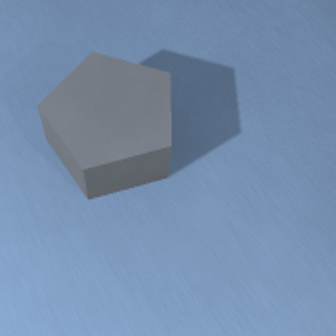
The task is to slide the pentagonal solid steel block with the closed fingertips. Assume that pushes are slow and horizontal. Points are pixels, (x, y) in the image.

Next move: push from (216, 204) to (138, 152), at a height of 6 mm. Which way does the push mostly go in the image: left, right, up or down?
left

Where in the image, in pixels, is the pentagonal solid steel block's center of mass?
(112, 124)

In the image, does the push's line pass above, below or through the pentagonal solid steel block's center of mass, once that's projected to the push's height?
Through it

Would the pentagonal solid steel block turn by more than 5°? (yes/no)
no
